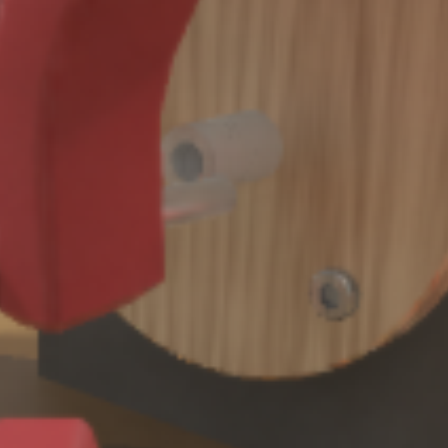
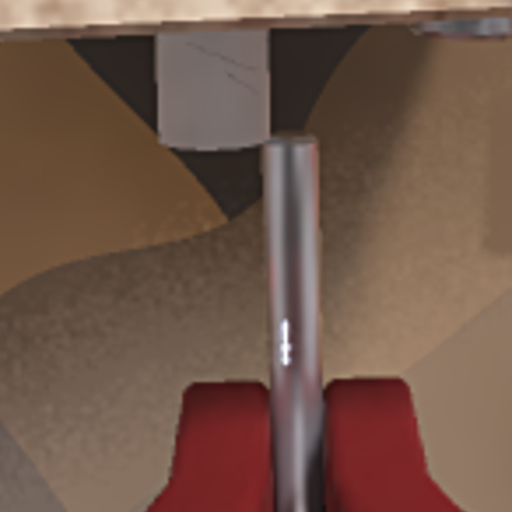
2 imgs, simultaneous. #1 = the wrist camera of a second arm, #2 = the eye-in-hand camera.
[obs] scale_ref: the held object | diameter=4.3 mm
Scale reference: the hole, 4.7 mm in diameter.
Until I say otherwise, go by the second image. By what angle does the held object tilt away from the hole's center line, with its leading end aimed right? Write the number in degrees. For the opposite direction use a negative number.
-1

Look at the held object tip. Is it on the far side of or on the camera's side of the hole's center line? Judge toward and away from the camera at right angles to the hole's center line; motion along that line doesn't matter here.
Far side

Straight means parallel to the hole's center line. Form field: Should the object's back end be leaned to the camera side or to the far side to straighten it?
The back end should be leaned 2° to the far side.
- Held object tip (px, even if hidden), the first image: (224, 193)
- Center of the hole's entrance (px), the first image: (187, 161)
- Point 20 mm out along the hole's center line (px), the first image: (64, 193)
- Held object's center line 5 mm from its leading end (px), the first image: (196, 200)
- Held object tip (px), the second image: (289, 134)
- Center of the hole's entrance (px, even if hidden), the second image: (214, 138)
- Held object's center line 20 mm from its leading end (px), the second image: (296, 380)
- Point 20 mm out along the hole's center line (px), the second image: (221, 387)
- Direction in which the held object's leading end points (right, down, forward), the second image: [-0.03, -0.94, -0.34]
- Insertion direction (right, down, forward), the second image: [-0.01, -0.93, -0.37]
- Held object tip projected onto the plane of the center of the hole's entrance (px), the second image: (289, 130)
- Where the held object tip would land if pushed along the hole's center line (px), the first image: (226, 193)
